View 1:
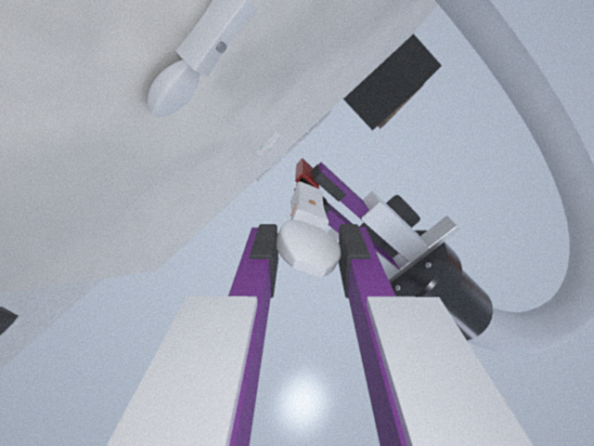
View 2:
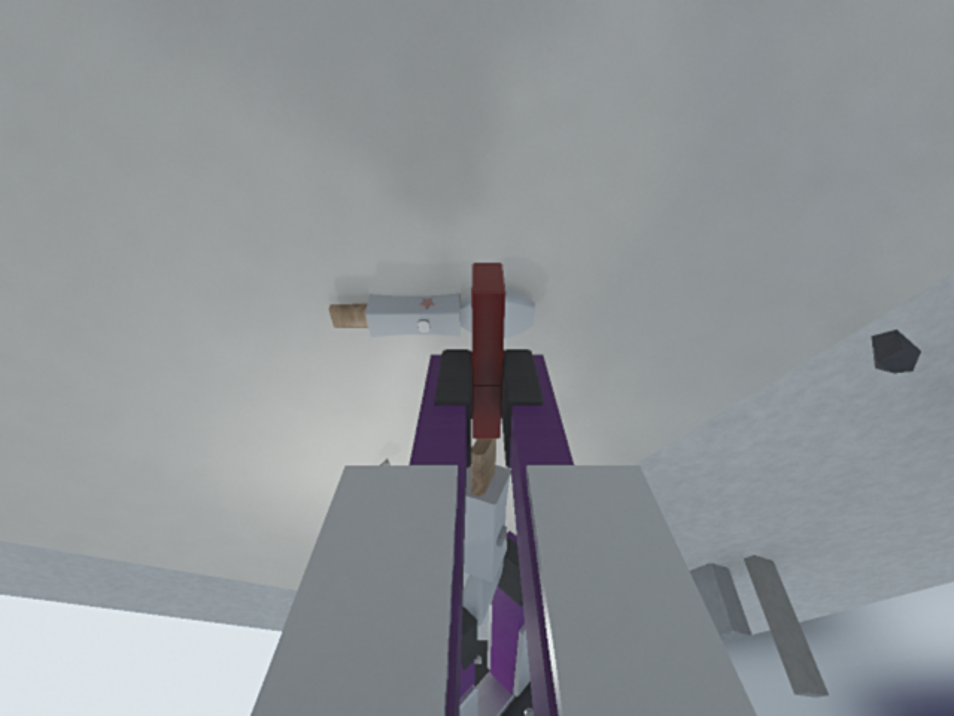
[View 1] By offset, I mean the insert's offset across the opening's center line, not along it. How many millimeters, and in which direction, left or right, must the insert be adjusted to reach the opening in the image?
0.9 mm, right
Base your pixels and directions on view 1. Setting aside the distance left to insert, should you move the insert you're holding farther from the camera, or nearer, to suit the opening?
Farther
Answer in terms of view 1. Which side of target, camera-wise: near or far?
Near.
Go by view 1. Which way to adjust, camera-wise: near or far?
Far.
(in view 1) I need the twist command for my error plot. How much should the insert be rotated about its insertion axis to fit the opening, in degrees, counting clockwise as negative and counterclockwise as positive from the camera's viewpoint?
-22°
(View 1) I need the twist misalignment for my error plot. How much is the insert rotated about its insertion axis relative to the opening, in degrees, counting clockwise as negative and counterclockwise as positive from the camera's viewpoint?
22°
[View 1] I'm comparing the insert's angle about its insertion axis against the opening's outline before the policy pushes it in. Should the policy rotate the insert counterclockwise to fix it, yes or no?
No.
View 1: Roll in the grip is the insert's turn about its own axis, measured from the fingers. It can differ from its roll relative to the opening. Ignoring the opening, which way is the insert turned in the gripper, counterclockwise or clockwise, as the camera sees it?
It's turned clockwise in the gripper.
